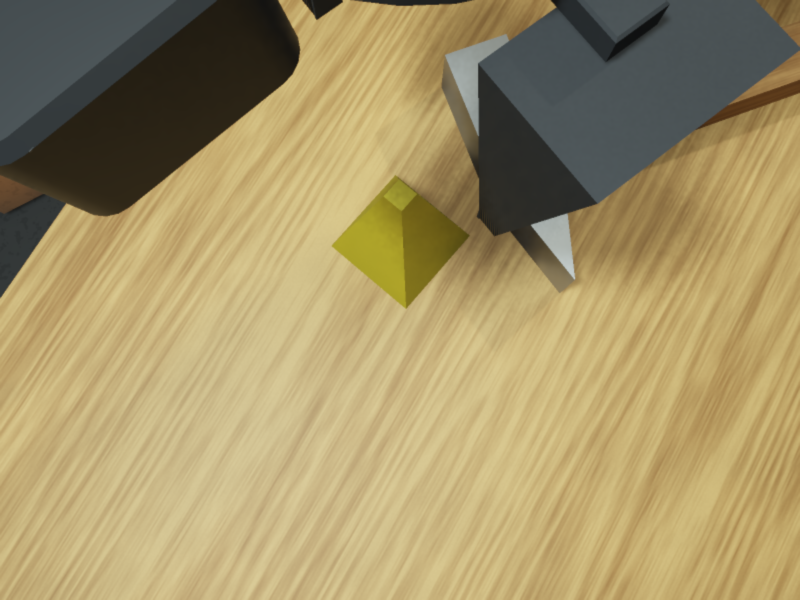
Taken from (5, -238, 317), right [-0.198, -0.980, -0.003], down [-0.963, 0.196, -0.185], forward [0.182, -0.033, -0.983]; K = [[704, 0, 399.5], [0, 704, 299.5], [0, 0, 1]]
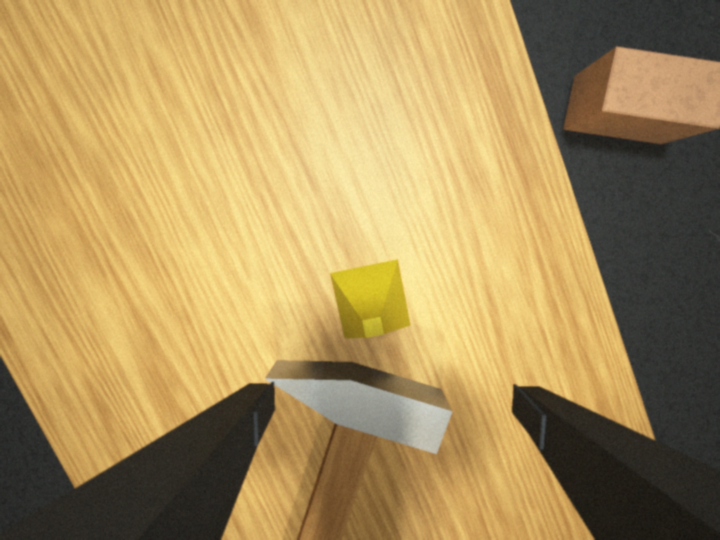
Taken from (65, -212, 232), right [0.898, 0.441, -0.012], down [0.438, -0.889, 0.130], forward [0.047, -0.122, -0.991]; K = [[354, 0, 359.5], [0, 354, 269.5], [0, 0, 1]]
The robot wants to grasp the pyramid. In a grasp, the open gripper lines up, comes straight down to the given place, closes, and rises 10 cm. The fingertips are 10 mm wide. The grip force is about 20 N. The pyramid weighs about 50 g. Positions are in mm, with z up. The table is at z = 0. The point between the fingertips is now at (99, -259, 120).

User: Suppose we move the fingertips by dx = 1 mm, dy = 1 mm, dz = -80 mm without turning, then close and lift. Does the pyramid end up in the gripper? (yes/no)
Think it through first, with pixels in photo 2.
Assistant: Open fingertips: (313, 325) and (455, 326)
Their height above the table: 40 mm
Way in: clear.
The fingers overlap it by 24 mm from their tips.
Width at the pads: 24 mm
Once gripped, the pads press on it about 20° from head-on.
Weight: about 50 g
Center of mass: (371, 306), 6 mm horizontally from the middle of where it's gripped
The pads can hold that.
Answer: yes

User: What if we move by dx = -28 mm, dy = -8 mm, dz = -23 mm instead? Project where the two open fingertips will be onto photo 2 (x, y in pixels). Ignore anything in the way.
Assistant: (218, 354) and (416, 356)

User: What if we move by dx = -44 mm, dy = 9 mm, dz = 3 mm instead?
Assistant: (156, 318) and (405, 320)

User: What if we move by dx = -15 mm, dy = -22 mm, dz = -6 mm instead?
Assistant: (217, 420) and (438, 422)

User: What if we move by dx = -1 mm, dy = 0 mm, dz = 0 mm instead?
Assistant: (271, 393) and (508, 396)

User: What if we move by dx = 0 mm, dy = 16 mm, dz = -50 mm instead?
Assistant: (315, 316) and (484, 317)

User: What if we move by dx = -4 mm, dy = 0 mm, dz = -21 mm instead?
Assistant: (279, 366) and (481, 367)

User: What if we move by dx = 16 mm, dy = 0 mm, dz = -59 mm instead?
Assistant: (332, 352) and (491, 354)
